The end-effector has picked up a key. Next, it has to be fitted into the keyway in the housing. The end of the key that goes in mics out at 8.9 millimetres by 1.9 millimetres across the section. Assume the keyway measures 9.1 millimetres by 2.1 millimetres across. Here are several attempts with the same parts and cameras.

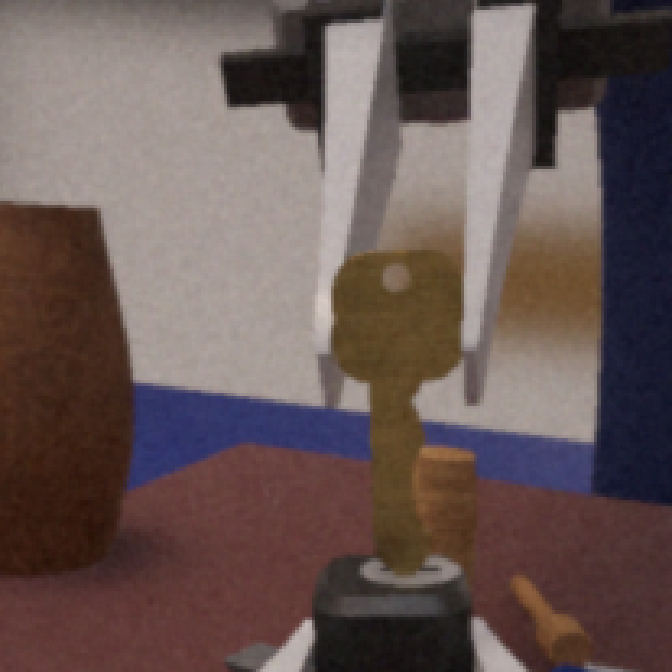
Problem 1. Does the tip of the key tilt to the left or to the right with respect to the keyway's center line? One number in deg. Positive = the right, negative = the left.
0
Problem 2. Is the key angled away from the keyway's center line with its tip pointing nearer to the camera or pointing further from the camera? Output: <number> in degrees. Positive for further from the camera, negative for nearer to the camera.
2
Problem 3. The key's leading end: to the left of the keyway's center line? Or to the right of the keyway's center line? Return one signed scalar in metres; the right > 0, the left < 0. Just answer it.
-0.0007
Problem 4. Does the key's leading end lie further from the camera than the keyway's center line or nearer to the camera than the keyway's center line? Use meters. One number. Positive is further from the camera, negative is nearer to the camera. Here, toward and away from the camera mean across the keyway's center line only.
-0.0023
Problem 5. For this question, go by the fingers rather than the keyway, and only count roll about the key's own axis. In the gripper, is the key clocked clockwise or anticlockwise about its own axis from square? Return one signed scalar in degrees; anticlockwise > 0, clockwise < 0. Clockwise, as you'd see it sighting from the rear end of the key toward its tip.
7
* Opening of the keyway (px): [410, 569]
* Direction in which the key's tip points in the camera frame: [0.05, 0.98, 0.20]

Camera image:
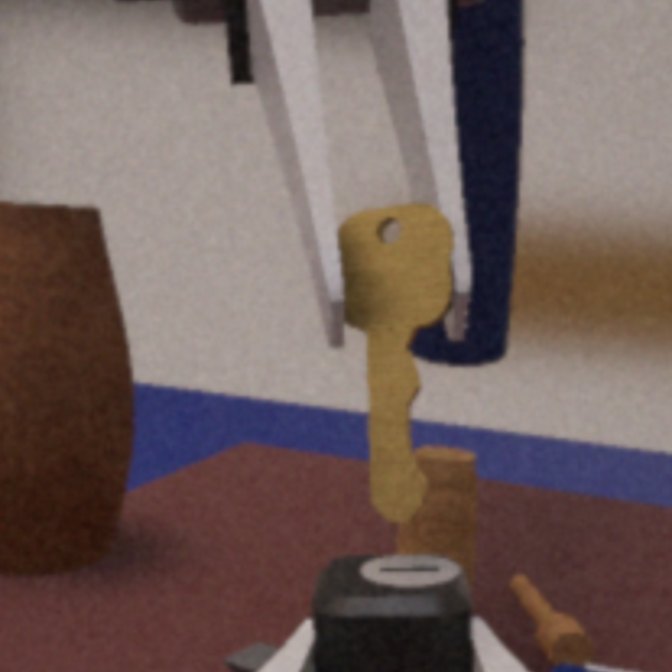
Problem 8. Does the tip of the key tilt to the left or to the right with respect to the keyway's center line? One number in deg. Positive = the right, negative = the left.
0
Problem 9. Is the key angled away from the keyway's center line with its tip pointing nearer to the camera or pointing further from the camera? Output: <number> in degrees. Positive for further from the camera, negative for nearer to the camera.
-12
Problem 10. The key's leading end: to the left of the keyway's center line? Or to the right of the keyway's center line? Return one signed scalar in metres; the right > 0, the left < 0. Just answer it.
-0.0010
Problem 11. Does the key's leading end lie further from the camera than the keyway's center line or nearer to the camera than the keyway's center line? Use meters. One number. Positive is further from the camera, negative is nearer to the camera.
-0.0008
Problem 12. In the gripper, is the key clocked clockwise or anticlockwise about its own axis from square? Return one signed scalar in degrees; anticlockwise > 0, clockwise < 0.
-26
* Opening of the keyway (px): [410, 569]
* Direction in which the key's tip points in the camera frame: [0.03, 1.00, -0.05]

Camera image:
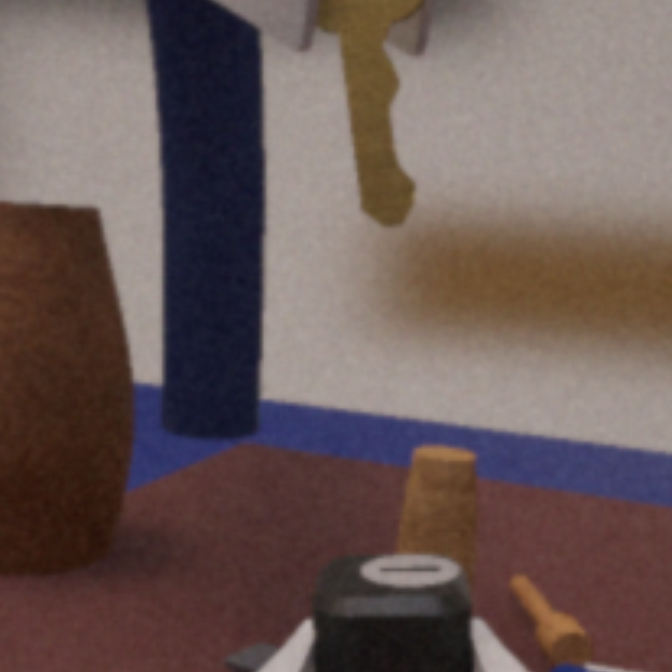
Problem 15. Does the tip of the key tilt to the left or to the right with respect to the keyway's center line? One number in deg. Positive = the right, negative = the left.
6
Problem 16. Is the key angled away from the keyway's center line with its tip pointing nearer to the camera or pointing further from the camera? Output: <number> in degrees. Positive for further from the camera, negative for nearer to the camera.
1
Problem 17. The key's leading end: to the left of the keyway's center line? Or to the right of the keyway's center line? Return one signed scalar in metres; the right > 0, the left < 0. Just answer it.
-0.0010
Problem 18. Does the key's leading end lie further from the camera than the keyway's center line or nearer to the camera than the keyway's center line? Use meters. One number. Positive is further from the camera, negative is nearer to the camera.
0.0094
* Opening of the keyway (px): [410, 569]
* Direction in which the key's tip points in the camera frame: [0.15, 0.98, 0.17]

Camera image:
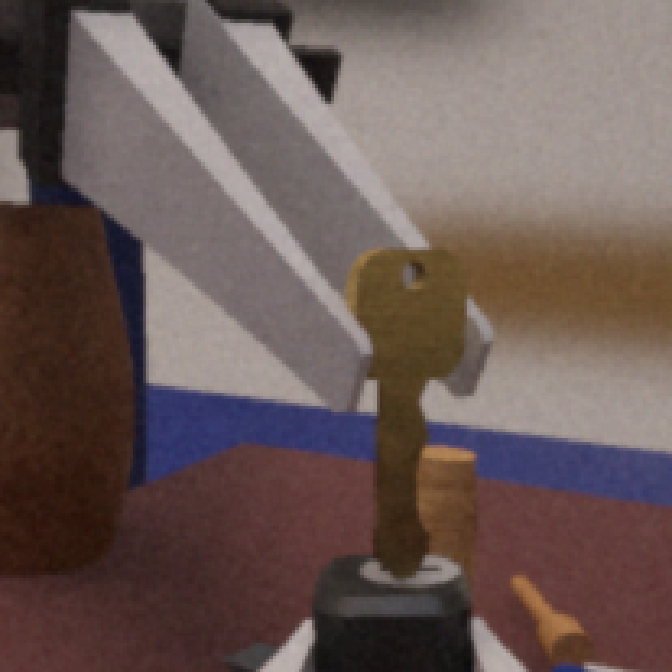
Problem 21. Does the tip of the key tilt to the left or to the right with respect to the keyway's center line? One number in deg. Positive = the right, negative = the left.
-3
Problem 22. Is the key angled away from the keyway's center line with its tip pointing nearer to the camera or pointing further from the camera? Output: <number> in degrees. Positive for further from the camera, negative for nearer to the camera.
-1
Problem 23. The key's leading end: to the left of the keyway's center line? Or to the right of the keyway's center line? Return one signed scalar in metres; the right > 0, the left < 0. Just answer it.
-0.0011
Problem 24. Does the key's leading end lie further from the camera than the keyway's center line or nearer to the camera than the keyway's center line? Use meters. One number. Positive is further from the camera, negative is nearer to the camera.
-0.0045
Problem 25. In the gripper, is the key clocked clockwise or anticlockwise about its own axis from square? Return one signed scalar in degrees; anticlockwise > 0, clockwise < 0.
-1
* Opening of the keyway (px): [410, 569]
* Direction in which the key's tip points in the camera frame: [0.00, 0.99, 0.15]

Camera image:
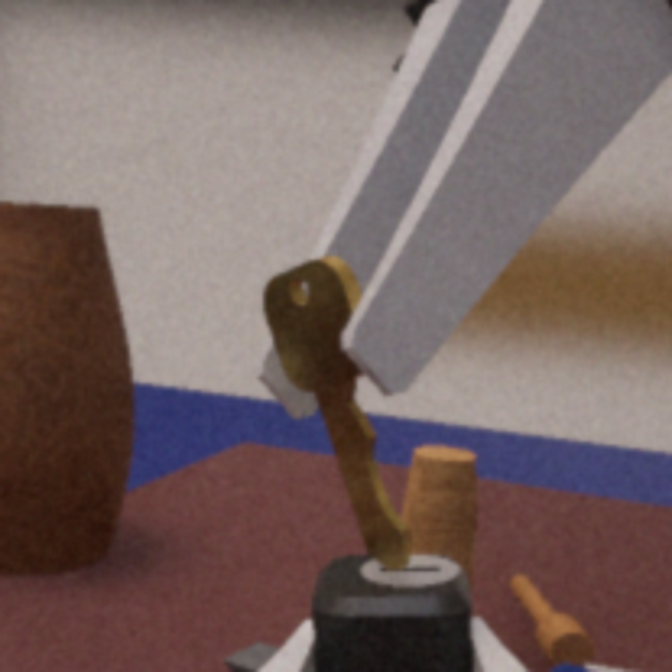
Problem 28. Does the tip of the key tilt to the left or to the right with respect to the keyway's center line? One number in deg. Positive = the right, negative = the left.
16
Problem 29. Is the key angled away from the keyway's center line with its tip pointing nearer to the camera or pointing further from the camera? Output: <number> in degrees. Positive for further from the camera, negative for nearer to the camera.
-4
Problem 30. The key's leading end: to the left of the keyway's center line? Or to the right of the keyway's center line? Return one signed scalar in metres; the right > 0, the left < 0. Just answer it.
-0.0018
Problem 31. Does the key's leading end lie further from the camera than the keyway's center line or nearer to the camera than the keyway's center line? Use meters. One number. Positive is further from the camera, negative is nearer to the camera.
-0.0009
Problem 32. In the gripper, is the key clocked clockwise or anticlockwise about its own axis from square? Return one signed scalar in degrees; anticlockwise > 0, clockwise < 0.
0
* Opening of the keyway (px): [410, 569]
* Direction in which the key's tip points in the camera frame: [0.32, 0.95, 0.06]

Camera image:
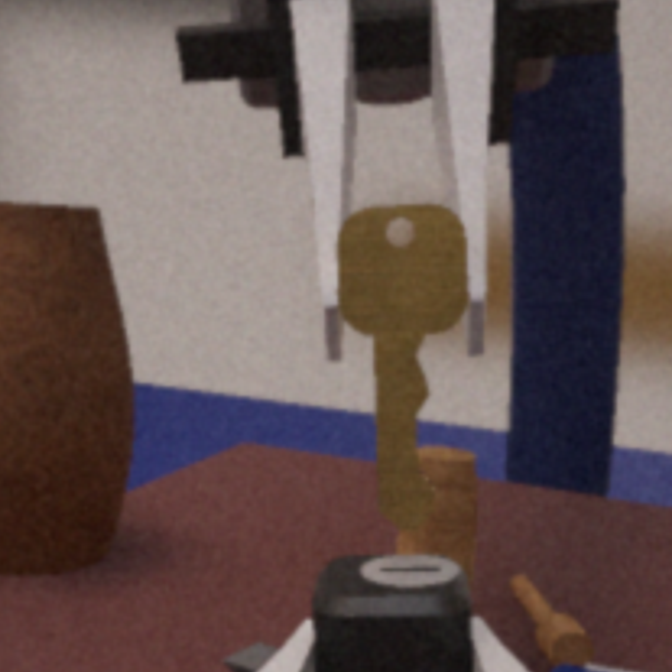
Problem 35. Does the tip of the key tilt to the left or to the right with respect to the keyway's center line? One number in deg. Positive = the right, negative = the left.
0
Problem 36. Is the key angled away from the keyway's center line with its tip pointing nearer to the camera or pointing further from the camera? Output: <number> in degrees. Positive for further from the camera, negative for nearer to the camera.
0
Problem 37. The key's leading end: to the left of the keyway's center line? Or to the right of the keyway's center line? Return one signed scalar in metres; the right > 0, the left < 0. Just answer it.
0.0000
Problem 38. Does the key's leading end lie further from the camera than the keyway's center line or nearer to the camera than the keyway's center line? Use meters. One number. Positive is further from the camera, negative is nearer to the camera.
0.0000
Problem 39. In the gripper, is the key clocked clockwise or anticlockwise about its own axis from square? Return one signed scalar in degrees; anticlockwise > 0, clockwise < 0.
0
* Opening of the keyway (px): [410, 569]
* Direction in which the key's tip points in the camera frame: [0.05, 0.98, 0.17]
